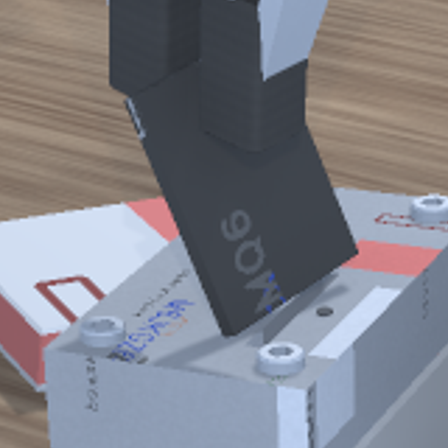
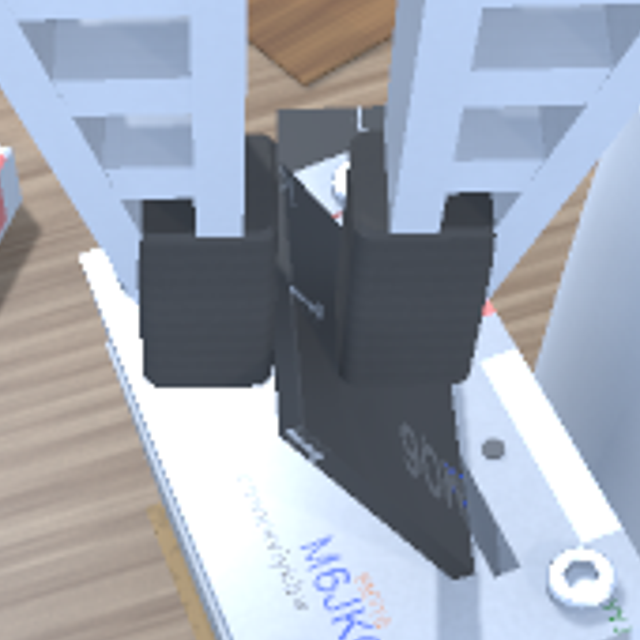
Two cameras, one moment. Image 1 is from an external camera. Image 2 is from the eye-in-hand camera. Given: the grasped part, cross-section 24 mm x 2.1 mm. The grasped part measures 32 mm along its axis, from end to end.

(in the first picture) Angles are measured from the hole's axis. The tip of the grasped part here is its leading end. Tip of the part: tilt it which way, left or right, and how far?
19.8° to the left

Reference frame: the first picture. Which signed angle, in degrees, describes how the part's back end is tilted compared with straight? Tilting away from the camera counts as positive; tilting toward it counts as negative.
+8.7°
